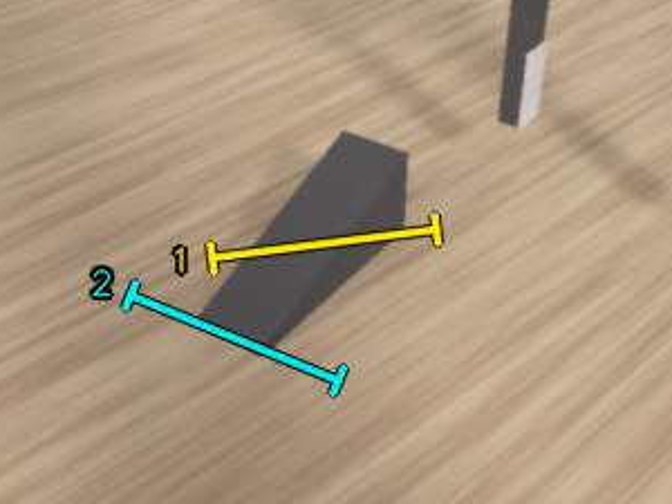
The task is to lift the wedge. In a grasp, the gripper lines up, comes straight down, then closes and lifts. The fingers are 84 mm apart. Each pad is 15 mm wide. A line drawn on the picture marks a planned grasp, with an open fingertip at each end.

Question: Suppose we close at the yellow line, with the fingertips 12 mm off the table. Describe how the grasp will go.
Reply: It slips out of the fingers as they lift.
